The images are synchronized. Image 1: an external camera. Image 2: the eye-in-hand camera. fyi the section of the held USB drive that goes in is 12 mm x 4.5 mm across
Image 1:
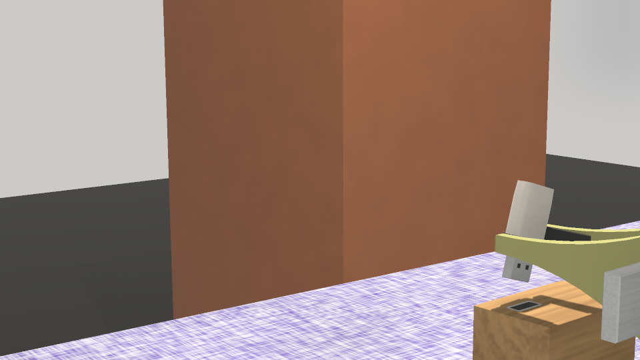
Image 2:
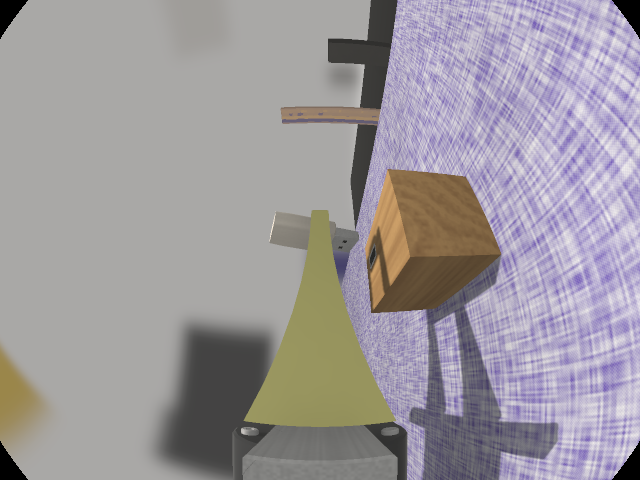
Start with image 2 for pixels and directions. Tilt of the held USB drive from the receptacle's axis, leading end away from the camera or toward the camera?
Away
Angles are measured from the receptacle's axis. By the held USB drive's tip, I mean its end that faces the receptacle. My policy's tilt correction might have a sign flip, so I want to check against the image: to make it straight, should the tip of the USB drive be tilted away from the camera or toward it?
The tip should be tilted toward the camera.
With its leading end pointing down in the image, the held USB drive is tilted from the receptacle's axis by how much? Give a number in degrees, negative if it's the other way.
9
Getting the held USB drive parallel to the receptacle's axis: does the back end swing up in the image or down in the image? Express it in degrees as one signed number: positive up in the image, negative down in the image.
-9
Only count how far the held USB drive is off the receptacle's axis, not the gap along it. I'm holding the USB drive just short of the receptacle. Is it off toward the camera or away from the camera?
It's off away from the camera.
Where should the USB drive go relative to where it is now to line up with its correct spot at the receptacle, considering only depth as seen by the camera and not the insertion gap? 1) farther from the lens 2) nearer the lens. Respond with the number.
2
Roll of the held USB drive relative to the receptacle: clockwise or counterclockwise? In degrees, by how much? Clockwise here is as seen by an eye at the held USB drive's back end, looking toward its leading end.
0°
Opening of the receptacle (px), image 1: x=524, y=306
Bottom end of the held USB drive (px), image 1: x=515, y=279
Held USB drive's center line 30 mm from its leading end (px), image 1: x=531, y=204
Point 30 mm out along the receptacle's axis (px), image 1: x=526, y=230
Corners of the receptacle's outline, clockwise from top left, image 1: x=509, y=307, x=529, y=301, x=539, y=304, x=518, y=310
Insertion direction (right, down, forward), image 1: [0.01, 0.98, 0.17]
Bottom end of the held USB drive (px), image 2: x=353, y=242
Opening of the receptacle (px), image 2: x=372, y=256
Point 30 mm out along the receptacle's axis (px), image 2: x=307, y=256
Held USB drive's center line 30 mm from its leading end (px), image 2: x=290, y=231
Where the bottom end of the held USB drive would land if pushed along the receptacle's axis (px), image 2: x=371, y=242
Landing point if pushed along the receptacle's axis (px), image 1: x=514, y=301
